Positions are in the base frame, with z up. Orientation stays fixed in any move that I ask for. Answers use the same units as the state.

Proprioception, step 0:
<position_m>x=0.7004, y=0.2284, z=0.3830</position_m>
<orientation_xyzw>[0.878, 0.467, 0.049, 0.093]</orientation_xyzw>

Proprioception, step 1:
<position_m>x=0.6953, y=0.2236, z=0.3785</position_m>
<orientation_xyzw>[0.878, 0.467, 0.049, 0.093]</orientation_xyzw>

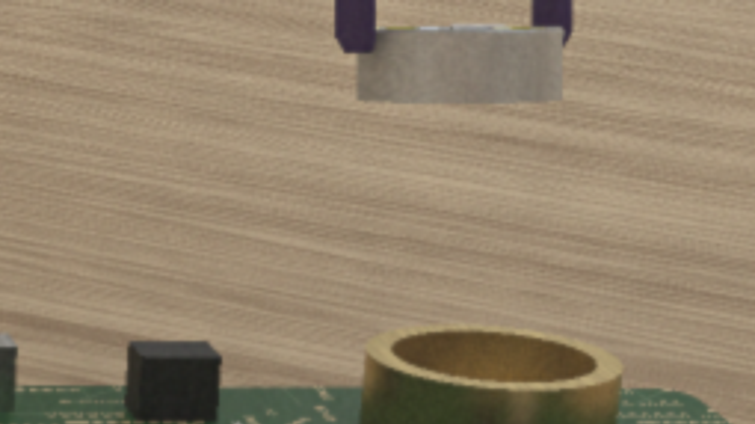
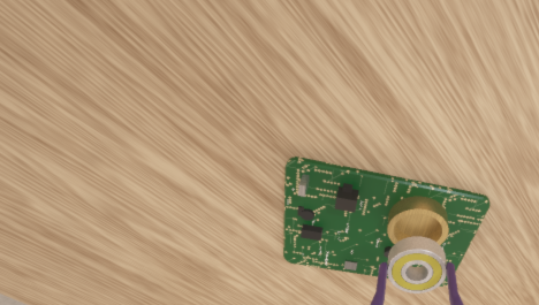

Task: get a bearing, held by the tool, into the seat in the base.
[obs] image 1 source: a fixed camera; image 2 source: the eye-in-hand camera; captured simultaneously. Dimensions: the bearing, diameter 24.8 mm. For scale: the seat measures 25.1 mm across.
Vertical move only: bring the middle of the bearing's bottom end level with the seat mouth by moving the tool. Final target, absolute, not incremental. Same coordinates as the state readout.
x=0.6953, y=0.2236, z=0.3497

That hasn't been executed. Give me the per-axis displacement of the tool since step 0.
x=-0.0051, y=-0.0048, z=-0.0045

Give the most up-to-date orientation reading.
[0.878, 0.467, 0.049, 0.093]

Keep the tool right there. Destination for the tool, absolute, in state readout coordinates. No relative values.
x=0.6953, y=0.2236, z=0.3785
